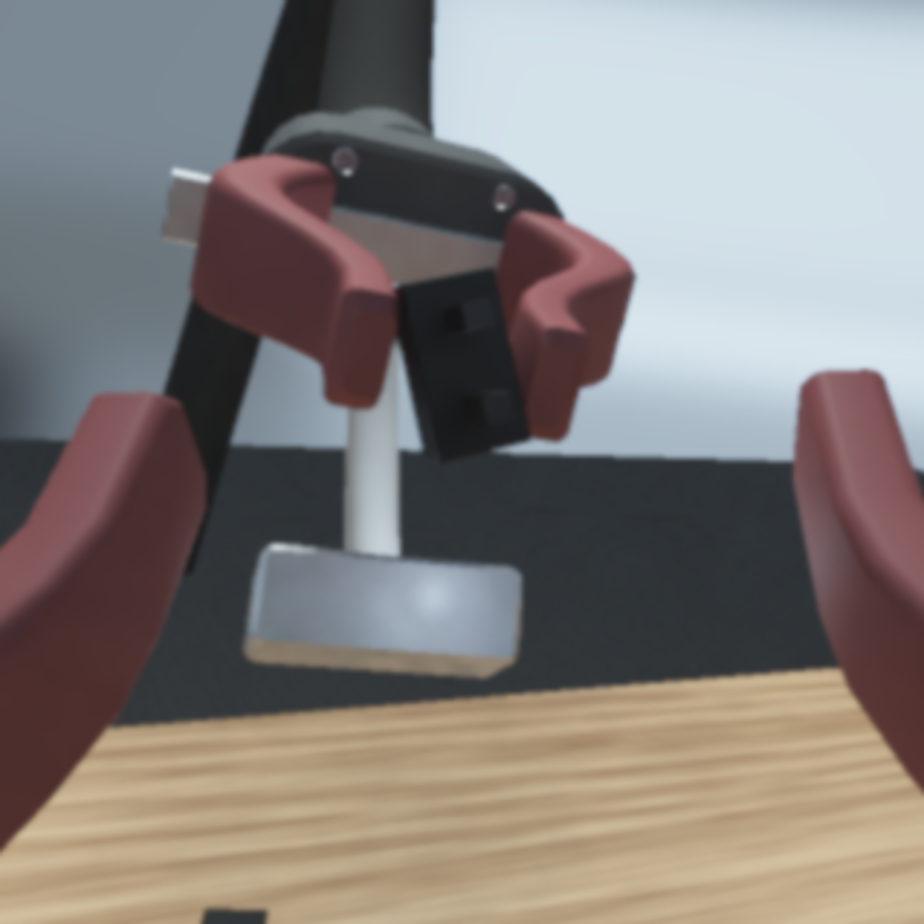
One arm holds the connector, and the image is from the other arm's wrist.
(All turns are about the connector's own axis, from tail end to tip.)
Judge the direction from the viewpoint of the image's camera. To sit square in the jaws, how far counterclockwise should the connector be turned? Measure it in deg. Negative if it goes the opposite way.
-23

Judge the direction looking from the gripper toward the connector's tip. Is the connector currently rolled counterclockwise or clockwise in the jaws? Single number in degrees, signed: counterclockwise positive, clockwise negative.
-23
